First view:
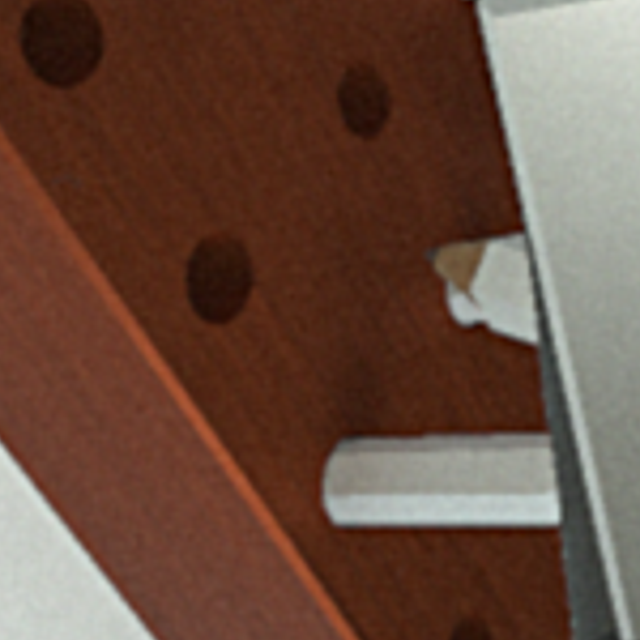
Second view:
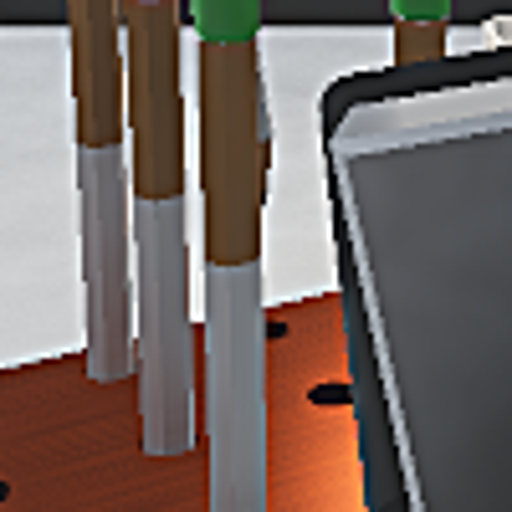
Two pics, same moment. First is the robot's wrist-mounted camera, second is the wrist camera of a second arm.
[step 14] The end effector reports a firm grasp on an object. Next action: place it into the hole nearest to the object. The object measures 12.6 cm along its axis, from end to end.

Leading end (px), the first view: (427, 254)
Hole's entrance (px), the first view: (220, 277)
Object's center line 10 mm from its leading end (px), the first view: (483, 271)
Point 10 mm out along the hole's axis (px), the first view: (285, 271)
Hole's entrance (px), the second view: (265, 331)
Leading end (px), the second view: (263, 208)
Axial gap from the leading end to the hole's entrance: 30 mm
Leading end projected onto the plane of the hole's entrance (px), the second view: (266, 332)
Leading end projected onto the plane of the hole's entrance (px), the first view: (225, 274)
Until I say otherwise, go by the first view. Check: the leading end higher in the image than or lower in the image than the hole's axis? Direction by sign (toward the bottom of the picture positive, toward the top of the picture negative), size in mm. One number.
0
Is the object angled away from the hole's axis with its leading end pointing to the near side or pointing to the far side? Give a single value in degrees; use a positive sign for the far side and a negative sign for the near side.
17
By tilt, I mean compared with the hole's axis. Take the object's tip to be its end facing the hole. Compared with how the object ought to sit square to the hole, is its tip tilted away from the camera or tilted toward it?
Away from the camera
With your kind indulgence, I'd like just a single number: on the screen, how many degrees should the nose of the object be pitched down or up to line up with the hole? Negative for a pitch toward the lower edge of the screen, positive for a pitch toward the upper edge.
-13°
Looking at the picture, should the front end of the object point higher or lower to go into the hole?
lower
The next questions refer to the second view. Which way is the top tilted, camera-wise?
Away from the camera.
